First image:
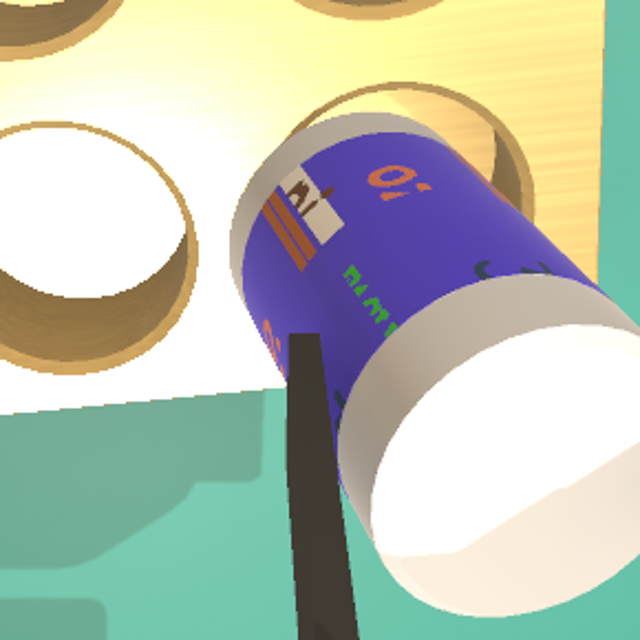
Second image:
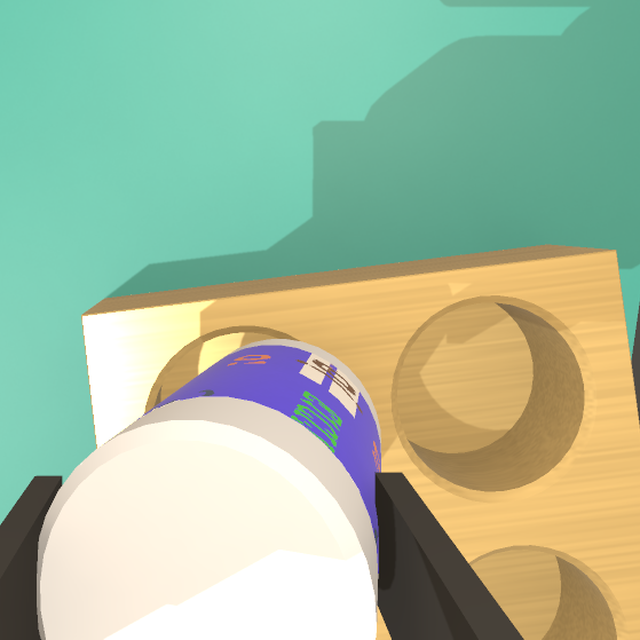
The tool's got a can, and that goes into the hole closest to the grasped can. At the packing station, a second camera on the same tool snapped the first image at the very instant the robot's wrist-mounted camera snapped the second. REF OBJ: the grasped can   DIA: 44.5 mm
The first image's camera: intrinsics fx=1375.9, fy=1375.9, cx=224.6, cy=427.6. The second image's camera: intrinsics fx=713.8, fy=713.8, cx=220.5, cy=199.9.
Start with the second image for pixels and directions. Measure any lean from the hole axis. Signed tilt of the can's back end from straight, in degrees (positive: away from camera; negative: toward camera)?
-4.7°
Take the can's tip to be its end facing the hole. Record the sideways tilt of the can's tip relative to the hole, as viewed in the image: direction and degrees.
Right, 12.7°
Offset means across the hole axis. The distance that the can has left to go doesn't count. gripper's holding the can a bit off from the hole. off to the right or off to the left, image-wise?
to the right
